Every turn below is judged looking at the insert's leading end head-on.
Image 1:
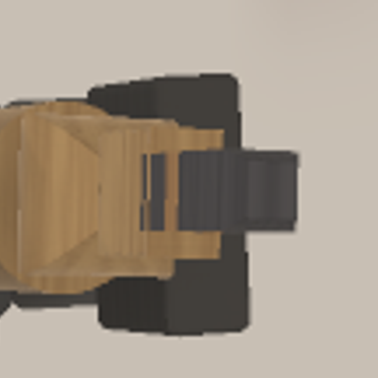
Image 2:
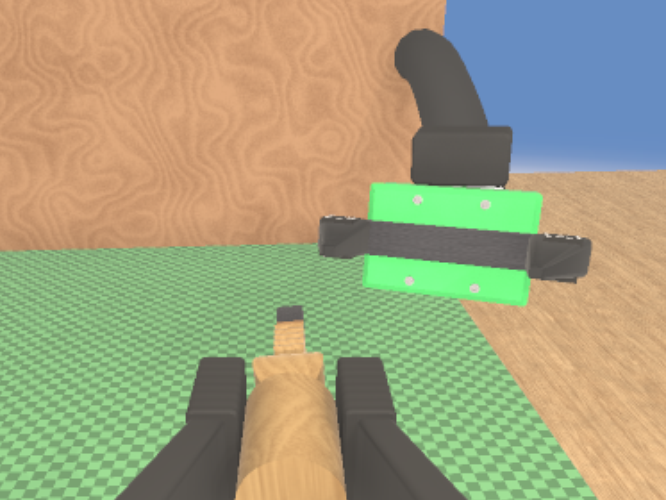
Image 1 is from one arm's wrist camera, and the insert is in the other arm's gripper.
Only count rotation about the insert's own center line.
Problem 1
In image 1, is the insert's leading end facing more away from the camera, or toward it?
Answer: toward
